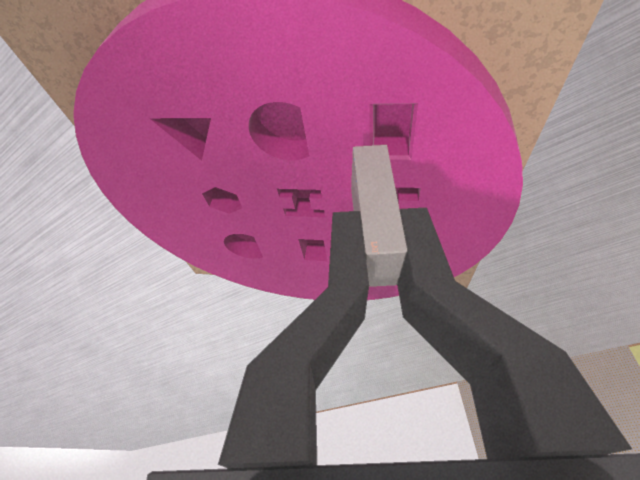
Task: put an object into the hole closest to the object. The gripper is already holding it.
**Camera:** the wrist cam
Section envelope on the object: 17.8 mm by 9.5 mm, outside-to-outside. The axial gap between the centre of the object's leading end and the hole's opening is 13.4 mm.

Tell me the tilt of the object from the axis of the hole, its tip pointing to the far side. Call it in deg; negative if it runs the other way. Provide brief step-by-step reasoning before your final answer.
Tip at [367, 167]
30 mm back along its center line: [380, 252]
If it were straight, that would be at [359, 251]
The difference has a component of 1.1 px to the far side
At about 2.04 px/mm, that's 1.1 / 2.04 = 0.5 mm
Its back end leans asin(0.5 / 30) = 1° that way, so its tip points to the near side
Answer: -1

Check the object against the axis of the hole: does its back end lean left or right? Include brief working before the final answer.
Tip at [367, 167]
30 mm back along its center line: [380, 252]
If it were straight, that would be at [359, 251]
The difference has a component of 20.3 px right
At about 3.92 px/mm, that's 20.3 / 3.92 = 5.2 mm
Its back end leans asin(5.2 / 30) = 10° that way, so its tip points left
Answer: Right

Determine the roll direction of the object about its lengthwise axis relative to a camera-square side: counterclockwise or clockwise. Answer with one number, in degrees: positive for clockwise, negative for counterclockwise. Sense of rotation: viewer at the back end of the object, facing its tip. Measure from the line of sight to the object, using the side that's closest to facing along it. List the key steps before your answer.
Across its tip, its midline runs from [351, 168] to [383, 166]
Square to the camera, that would run from [352, 170] to [383, 164]
So it's rolled about 9° clockwise
Answer: +9

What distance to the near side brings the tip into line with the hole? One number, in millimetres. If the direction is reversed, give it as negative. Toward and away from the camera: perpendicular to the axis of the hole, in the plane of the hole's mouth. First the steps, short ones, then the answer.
Tip at [367, 167], hole at [391, 133]
Gap along the axis ≈ 13.4 mm
Pushed straight in, it lands at [370, 136]
Its miss has a component of 3.9 px to the far side
Scale that way ≈ 2.48 px/mm
Offset = 3.9 / 2.48 = 1.6 mm
Answer: +1.6
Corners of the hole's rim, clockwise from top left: [372, 106], [414, 106], [408, 157], [372, 157]
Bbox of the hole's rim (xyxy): [372, 106, 414, 157]
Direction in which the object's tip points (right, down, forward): [-0.04, -0.84, 0.54]
